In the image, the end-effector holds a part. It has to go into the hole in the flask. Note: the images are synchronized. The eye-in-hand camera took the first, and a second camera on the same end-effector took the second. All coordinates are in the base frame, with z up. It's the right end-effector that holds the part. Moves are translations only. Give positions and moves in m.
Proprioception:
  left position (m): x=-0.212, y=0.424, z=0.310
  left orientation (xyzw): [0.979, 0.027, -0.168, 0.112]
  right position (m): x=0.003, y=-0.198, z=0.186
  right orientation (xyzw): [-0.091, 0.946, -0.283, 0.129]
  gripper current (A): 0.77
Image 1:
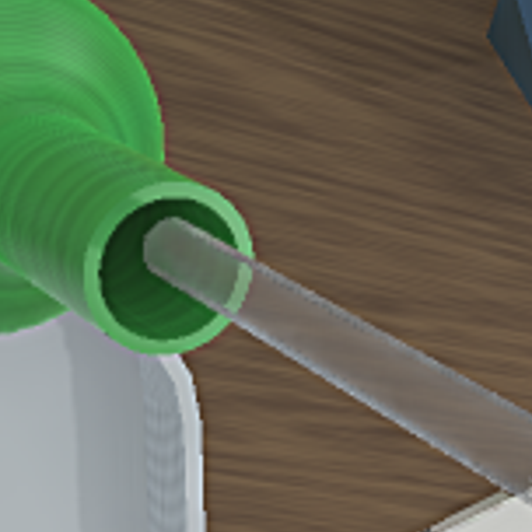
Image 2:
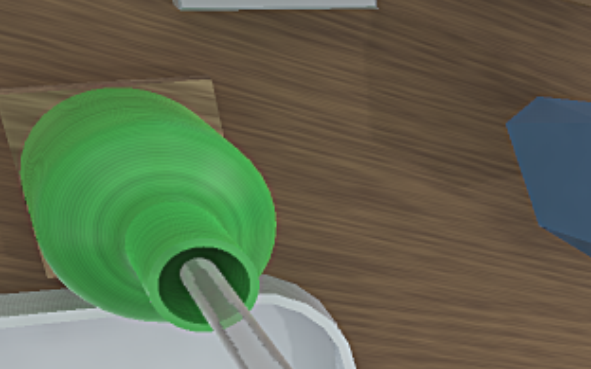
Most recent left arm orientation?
[0.979, 0.027, -0.168, 0.112]
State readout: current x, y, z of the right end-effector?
x=0.003, y=-0.198, z=0.186
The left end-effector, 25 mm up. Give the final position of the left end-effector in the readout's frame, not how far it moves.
x=-0.212, y=0.424, z=0.335
